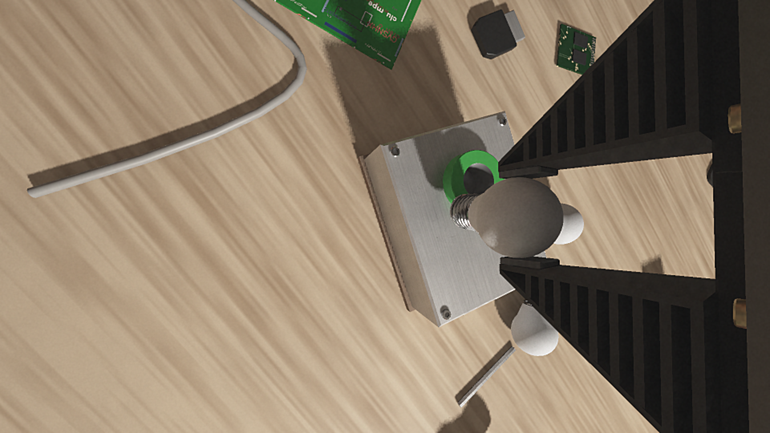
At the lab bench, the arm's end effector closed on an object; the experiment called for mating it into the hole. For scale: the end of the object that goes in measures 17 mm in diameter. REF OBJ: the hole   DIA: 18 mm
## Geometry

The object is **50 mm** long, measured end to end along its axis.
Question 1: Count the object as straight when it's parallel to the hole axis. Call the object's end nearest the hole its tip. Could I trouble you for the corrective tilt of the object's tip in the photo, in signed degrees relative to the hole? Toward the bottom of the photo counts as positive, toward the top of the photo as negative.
+5.5°

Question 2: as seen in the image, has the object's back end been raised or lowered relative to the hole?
it's been lowered.

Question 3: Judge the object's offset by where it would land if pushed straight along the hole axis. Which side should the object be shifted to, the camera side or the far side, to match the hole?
The far side, 12.9 mm.

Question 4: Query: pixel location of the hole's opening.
[479, 180]

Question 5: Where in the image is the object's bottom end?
[464, 210]

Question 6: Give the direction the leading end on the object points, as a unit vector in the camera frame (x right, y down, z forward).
[-0.30, -0.08, 0.95]

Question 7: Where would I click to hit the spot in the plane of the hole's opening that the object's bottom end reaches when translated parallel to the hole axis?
[460, 211]
